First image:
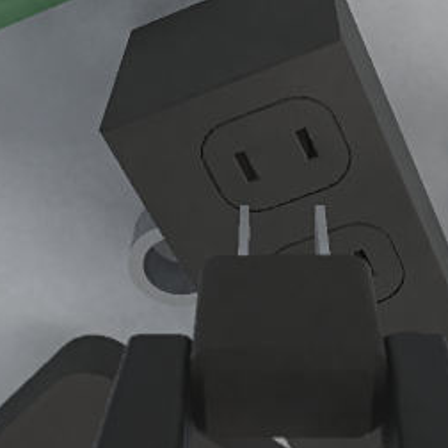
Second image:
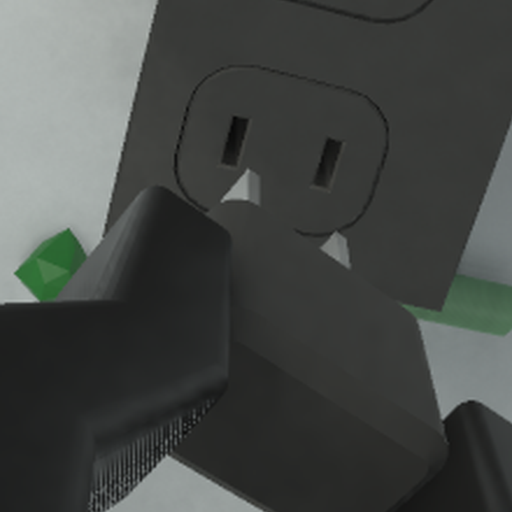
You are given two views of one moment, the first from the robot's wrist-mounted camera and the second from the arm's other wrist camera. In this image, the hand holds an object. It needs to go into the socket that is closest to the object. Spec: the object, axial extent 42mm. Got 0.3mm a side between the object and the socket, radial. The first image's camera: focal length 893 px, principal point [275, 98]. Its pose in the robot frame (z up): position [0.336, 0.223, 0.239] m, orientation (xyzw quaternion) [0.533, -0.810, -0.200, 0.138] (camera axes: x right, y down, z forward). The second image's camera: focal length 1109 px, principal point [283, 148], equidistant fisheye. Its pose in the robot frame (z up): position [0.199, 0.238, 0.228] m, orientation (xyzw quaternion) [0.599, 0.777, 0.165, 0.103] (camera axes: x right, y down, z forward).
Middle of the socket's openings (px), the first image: [276, 156]
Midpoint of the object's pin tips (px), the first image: [282, 219]
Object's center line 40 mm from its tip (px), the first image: [288, 395]
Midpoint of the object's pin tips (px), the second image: [280, 222]
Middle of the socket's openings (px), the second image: [281, 153]
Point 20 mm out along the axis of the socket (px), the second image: [287, 220]
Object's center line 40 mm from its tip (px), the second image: [289, 439]
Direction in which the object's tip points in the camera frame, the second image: [-0.02, -0.39, 0.92]
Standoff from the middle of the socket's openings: 20.9 mm
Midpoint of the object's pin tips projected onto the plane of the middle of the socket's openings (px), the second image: [275, 152]
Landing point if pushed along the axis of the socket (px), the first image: [280, 154]
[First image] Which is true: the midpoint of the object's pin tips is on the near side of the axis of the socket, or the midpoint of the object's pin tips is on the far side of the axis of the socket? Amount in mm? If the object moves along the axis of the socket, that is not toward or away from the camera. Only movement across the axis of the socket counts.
Near side, 0.3 mm
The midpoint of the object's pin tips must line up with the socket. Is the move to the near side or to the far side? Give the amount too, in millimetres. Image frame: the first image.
Far side, 0.3 mm
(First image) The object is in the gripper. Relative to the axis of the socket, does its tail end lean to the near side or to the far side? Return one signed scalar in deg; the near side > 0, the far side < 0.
1
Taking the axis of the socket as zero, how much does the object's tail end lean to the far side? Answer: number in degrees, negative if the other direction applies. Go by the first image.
-1
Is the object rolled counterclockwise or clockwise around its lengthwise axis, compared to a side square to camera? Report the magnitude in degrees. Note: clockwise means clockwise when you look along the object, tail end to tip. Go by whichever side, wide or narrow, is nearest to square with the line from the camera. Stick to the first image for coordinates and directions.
Clockwise, 2°
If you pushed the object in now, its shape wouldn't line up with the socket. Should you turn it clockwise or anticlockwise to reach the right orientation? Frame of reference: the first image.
Turn it anticlockwise.
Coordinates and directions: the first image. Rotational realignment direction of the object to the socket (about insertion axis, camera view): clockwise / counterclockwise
counterclockwise
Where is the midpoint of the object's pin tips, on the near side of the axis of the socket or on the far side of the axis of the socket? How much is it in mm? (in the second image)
Near side, 0.3 mm
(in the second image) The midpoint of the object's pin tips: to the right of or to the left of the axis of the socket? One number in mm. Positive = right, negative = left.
-0.8
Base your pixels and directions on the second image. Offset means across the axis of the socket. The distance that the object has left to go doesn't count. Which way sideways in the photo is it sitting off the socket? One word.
left
